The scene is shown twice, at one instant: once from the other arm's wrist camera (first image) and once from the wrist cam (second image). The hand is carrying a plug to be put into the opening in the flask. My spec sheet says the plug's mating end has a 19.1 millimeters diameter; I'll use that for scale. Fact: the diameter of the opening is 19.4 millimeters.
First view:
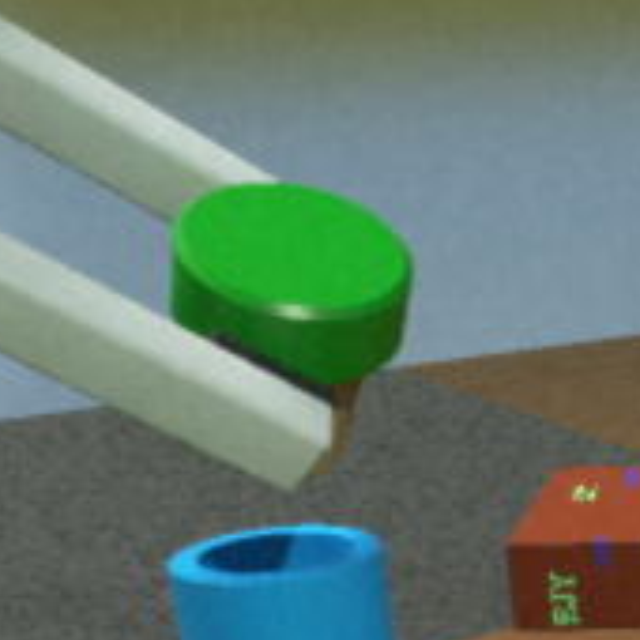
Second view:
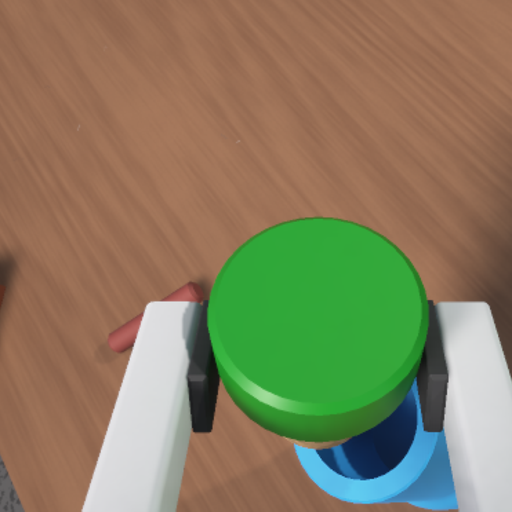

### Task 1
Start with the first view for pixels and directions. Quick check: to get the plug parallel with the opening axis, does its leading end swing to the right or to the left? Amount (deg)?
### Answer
11 degrees right

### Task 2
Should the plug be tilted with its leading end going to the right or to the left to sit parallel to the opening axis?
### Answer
right

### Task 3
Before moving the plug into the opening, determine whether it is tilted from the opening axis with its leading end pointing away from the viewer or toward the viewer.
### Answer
away

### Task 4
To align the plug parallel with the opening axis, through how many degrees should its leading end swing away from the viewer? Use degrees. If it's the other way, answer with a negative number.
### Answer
-28

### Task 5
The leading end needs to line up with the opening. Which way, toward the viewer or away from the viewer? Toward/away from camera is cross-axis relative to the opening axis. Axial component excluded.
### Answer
toward

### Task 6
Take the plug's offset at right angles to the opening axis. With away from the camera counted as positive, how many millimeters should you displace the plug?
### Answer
-1 mm

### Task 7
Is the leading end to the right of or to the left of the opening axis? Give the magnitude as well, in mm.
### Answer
2 mm right
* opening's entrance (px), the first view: [275, 551]
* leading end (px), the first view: [275, 441]
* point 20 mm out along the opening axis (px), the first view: [251, 396]
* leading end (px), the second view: [318, 396]
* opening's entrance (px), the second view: [361, 416]
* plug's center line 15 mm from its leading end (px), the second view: [318, 354]
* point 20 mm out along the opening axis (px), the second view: [306, 405]
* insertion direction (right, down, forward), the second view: [0.41, 0.33, 0.85]
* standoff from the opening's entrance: 14 mm
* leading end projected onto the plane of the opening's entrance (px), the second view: [355, 405]
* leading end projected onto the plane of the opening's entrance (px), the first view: [291, 548]

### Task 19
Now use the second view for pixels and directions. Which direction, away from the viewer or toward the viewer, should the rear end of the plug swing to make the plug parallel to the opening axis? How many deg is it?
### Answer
22 degrees away

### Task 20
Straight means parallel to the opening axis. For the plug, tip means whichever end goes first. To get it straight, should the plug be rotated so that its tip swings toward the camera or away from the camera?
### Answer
Toward the camera
